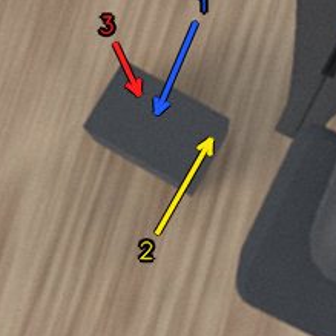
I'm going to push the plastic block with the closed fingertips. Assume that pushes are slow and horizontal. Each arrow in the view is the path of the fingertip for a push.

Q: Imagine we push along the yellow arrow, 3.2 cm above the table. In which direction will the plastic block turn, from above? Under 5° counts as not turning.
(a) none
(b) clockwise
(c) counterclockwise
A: c
